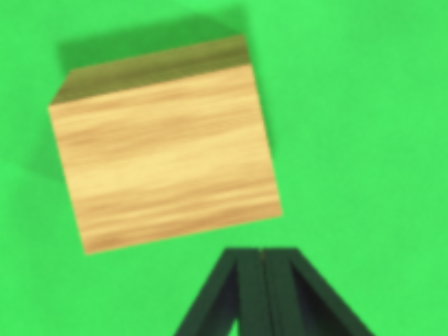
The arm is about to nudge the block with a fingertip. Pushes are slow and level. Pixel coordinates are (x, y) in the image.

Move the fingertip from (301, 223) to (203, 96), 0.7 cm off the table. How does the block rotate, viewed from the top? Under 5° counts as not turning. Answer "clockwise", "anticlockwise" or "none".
anticlockwise
